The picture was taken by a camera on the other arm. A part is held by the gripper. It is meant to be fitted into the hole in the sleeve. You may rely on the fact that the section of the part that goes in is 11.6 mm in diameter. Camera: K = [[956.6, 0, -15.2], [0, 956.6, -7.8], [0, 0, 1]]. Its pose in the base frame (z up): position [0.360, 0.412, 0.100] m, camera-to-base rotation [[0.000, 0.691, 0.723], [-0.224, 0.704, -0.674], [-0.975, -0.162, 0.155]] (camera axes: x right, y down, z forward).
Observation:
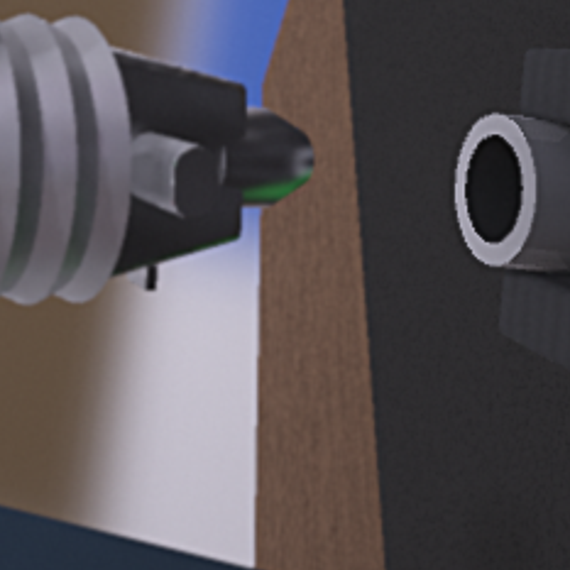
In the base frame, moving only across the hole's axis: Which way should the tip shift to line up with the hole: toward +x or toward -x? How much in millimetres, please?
+x, 1.4 mm
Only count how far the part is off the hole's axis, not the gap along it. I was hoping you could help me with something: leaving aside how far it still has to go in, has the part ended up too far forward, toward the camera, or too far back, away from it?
forward
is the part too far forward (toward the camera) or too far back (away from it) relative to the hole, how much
too far forward, 1.1 mm
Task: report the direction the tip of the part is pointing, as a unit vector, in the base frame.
[0.26, -0.38, -0.89]
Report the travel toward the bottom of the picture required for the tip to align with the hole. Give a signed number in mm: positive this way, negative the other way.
1.0
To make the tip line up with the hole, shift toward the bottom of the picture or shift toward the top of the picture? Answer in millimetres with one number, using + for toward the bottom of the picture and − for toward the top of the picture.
1.0
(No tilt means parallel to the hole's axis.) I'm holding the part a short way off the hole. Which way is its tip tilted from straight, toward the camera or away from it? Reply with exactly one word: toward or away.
away
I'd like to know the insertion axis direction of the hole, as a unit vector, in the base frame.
[0.07, -0.14, -0.99]
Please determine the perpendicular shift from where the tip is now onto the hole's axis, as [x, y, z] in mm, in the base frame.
[1.4, 0.2, 0.1]
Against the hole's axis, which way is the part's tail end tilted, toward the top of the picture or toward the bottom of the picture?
down
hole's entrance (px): (492, 188)
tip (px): (296, 157)
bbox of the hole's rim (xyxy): [465, 134, 522, 243]
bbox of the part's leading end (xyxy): [279, 128, 314, 186]
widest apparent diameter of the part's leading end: 58 px
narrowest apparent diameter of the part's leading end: 35 px
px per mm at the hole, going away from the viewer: 4.5
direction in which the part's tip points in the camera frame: [0.95, 0.06, 0.30]
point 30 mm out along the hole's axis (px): (242, 159)
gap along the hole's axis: 23.9 mm
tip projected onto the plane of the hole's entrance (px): (497, 180)
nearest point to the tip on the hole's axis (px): (292, 165)
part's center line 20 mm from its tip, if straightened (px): (128, 137)
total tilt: 18 degrees
